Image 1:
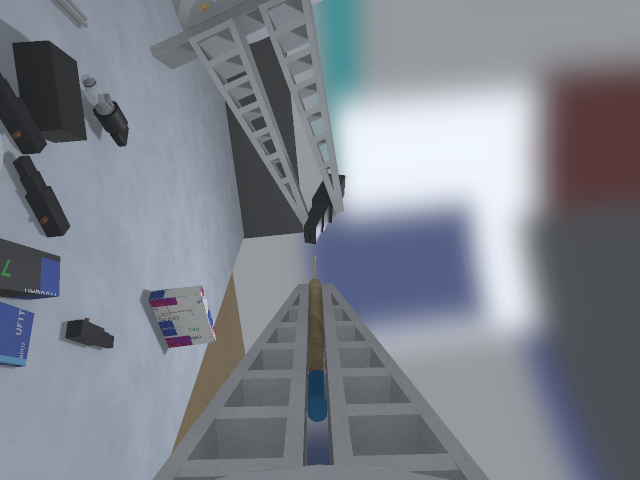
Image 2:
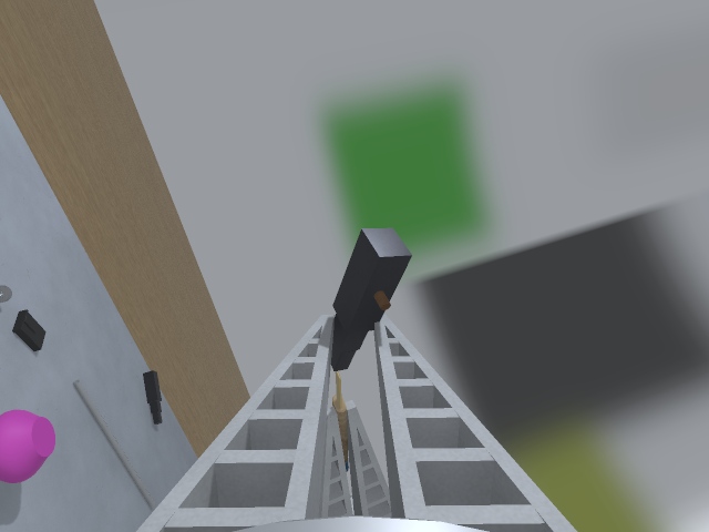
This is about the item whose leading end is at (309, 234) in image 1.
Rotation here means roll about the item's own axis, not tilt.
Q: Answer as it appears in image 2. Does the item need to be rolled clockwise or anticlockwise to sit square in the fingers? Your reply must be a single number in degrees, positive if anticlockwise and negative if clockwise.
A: -23
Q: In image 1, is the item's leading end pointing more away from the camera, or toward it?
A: toward
